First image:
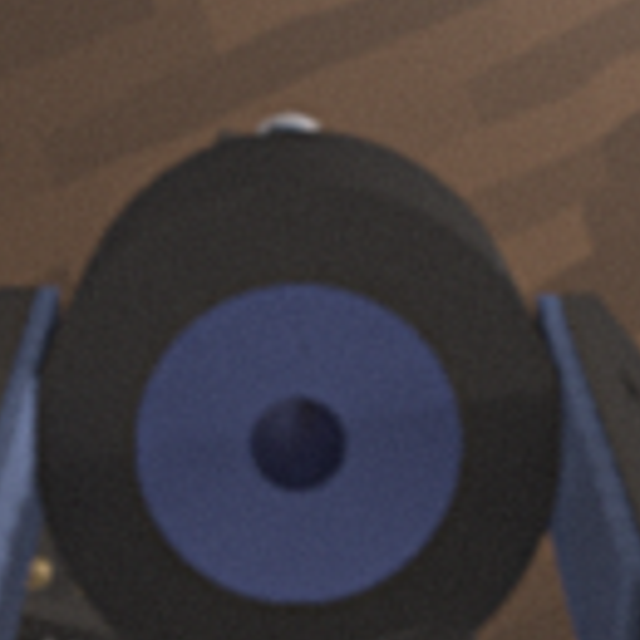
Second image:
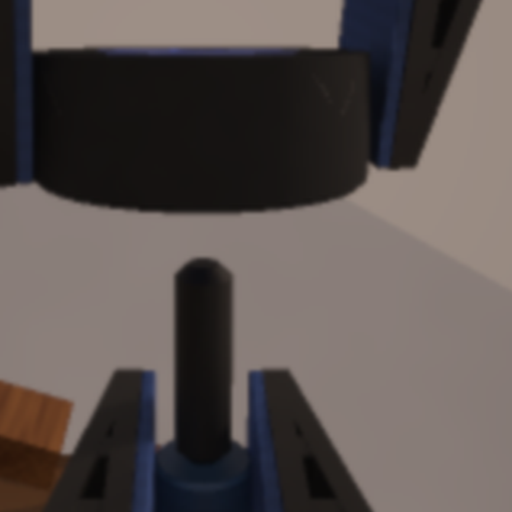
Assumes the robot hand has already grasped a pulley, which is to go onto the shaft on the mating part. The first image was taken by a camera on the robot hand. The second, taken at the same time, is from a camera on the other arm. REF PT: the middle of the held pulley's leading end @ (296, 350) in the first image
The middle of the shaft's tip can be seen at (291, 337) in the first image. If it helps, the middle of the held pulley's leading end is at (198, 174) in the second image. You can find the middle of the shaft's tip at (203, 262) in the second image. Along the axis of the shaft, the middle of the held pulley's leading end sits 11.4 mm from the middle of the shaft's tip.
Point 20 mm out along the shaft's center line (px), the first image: (293, 432)
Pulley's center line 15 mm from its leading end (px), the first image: (298, 428)
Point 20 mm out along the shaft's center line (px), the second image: (204, 118)
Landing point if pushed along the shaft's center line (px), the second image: (198, 254)
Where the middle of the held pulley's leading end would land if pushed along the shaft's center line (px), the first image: (294, 303)
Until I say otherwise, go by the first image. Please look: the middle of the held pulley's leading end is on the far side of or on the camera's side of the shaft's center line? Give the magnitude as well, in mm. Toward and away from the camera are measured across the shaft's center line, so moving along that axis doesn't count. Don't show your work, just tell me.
Camera's side, 4.0 mm
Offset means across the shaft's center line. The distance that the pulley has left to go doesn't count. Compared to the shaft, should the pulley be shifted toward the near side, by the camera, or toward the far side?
Toward the far side, 4.0 mm.
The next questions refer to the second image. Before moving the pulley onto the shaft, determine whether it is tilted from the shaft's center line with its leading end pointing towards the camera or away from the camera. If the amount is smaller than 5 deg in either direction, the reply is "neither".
neither
